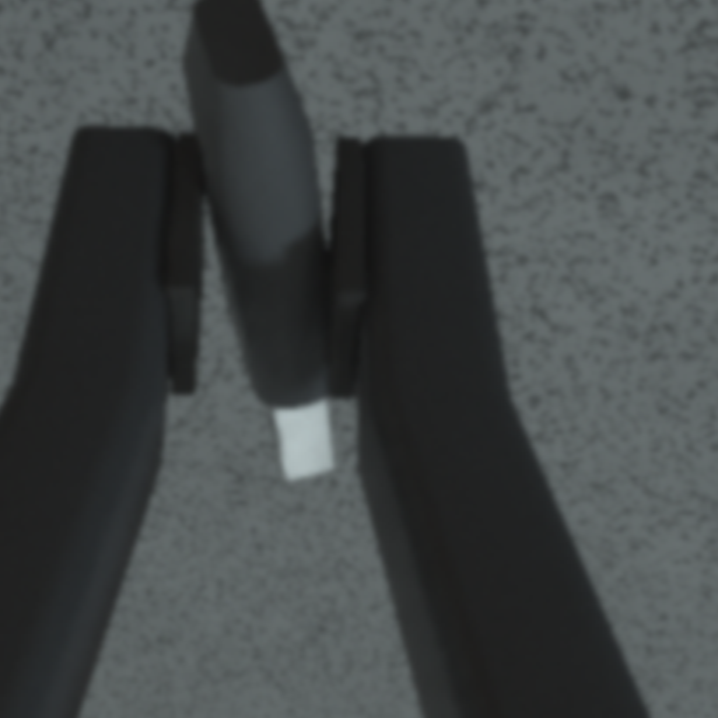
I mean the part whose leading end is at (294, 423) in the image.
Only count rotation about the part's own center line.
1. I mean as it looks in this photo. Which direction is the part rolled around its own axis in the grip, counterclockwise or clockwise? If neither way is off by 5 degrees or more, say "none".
Counterclockwise
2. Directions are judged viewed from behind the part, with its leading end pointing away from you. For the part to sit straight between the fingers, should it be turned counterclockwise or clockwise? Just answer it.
Clockwise
